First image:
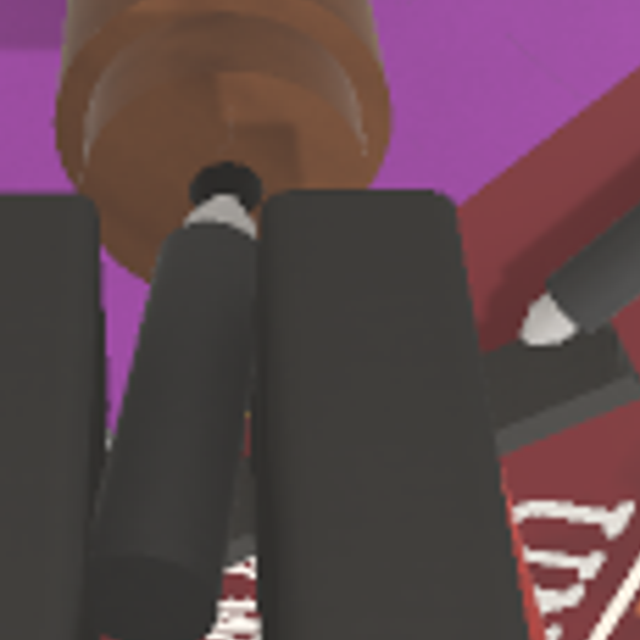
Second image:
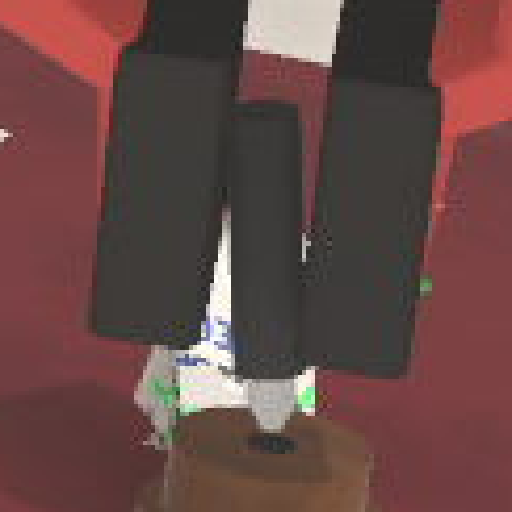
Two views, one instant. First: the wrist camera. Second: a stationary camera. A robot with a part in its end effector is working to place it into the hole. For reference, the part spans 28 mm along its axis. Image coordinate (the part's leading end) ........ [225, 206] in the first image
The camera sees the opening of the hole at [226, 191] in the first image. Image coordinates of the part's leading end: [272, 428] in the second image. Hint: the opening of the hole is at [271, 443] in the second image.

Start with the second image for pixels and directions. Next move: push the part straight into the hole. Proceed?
Not yet. Tilt the part's tail end 8 deg to the right, pivoting on its tip. Then guide it straight in.
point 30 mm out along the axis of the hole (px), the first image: [245, 625]
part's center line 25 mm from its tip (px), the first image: [157, 548]
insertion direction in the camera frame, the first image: [-0.02, -0.57, 0.82]
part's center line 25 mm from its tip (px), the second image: [263, 145]
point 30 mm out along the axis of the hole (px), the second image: [314, 107]
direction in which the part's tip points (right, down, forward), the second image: [0.06, 0.96, 0.28]
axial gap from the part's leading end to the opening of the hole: 1 mm
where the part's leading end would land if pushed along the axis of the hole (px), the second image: [270, 443]
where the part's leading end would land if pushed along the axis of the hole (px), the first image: [224, 191]
